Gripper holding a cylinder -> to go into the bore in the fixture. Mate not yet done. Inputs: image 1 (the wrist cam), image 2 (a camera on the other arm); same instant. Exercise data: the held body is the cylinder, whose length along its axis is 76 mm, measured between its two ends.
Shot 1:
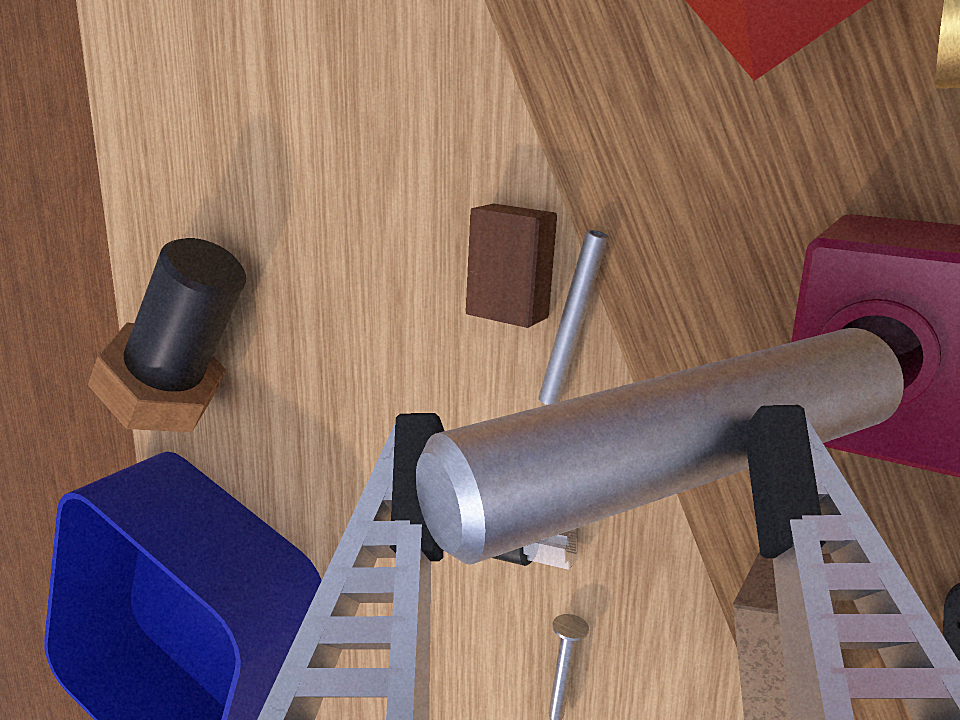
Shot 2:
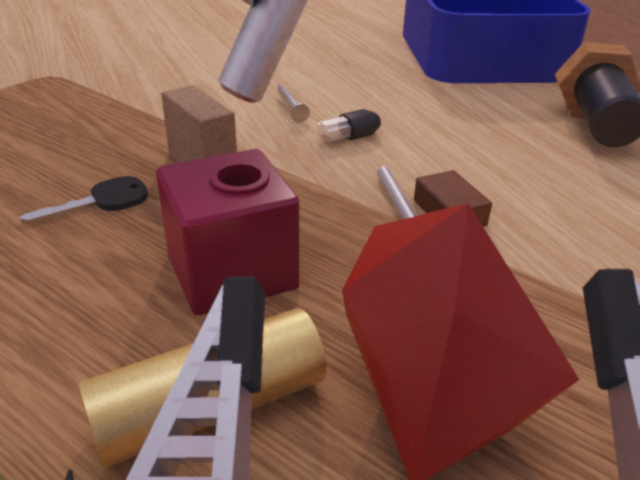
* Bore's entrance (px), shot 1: (875, 356)
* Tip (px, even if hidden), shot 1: (865, 374)
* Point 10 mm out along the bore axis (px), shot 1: (869, 370)
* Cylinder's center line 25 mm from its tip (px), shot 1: (752, 408)
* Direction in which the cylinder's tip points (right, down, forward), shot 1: [0.87, -0.19, 0.45]
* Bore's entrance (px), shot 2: (239, 174)
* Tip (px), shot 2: (237, 94)
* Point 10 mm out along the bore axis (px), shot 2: (238, 151)
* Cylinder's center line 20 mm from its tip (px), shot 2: (262, 39)
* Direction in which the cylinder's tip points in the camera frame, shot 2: [-0.45, 0.85, 0.28]
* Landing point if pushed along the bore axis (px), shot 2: (242, 183)
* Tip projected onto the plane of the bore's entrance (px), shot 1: (887, 324)
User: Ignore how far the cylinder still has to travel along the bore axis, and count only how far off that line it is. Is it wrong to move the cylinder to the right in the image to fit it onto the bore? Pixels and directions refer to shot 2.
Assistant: Yes
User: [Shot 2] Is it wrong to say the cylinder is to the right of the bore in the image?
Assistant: No
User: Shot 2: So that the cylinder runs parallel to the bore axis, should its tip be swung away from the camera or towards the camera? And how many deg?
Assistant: 13° away
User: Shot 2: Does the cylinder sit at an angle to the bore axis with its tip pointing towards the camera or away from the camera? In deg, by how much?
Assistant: 13° towards
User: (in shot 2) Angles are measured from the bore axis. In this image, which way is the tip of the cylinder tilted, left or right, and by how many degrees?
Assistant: Left, 27 degrees
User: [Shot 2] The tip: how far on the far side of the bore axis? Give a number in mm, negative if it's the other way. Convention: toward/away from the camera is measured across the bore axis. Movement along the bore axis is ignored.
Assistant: -6.6
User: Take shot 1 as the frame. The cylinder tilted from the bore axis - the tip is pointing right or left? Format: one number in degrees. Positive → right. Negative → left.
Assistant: 28
